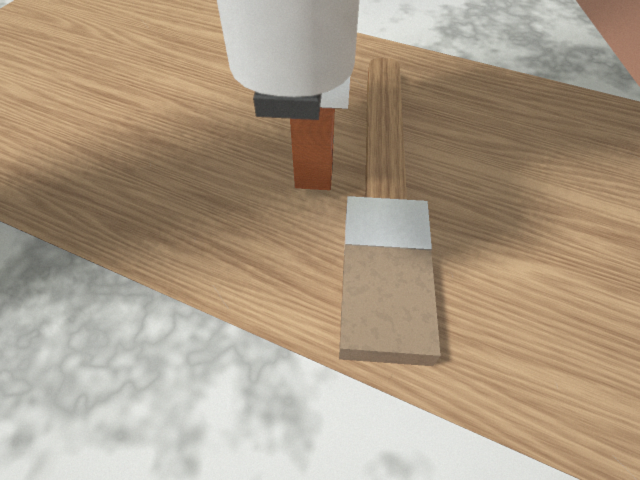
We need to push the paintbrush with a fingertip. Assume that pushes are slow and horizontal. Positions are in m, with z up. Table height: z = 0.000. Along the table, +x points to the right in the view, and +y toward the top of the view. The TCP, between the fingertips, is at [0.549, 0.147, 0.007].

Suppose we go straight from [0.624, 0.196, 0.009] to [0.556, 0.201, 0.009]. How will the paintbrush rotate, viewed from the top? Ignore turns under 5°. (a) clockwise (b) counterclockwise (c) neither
b
